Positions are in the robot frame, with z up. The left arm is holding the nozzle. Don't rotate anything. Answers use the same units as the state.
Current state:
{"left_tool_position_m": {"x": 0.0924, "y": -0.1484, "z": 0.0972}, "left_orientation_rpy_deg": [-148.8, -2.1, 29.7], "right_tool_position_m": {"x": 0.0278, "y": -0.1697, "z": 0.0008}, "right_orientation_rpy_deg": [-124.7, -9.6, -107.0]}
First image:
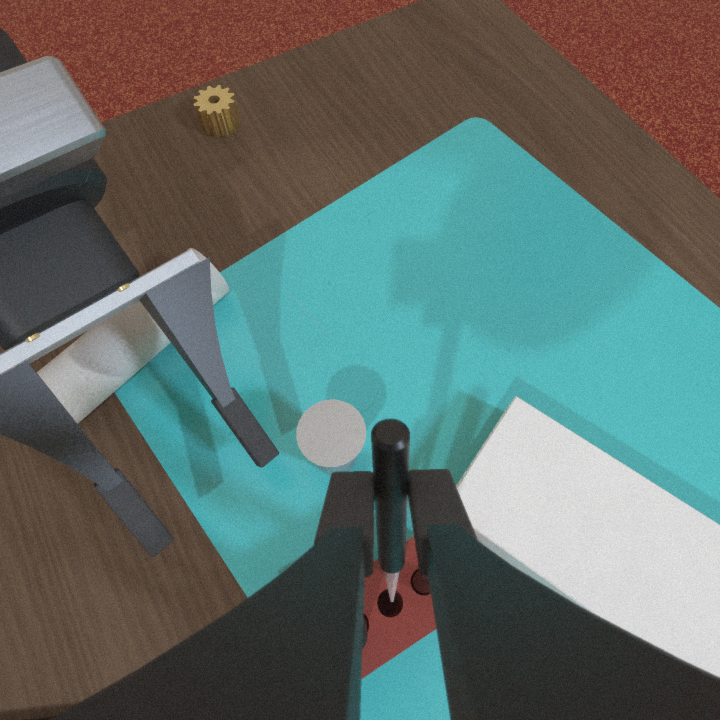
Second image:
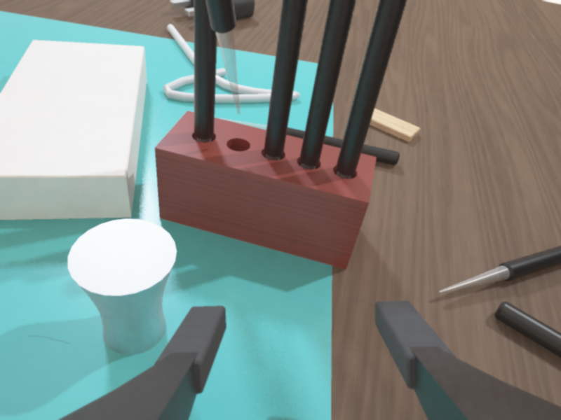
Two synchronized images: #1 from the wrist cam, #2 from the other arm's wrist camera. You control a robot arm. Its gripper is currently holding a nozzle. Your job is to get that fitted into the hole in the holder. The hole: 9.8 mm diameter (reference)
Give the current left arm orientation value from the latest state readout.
[-148.8, -2.1, 29.7]

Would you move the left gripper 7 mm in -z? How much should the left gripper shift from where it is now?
{"x": 0.0000, "y": 0.0000, "z": -0.0070}
